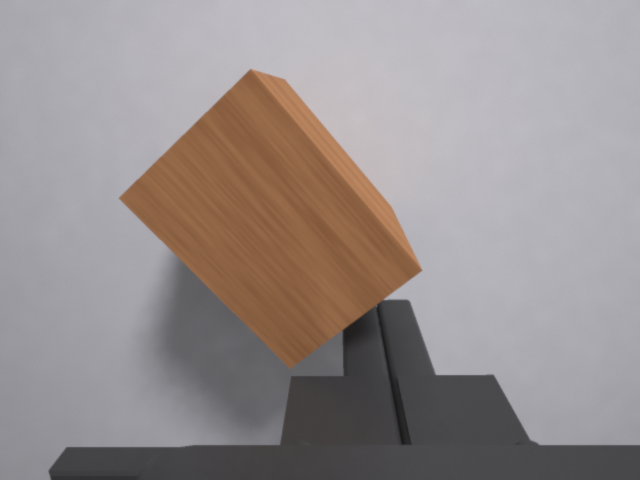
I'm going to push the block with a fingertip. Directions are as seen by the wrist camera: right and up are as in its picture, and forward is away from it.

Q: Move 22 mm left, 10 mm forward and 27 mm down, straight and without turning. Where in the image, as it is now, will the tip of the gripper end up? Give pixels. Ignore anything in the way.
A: (304, 407)

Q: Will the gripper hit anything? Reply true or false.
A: false
